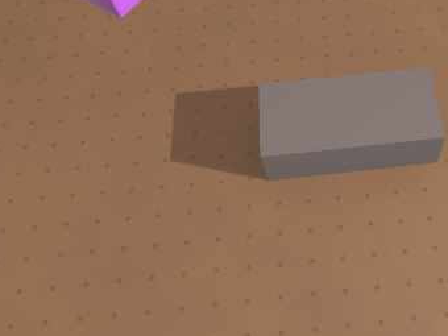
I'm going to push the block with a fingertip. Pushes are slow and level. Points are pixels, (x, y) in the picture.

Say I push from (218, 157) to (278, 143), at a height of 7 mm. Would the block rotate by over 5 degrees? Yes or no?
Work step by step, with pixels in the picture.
In the picture, it goes mostly right.
The center of mass is at (349, 123). Projected to the push's height, it's at (349, 128).
The push's line passes through the center of mass.
Pushing right, through the center of mass, slides it with almost no turn.
Answer: No
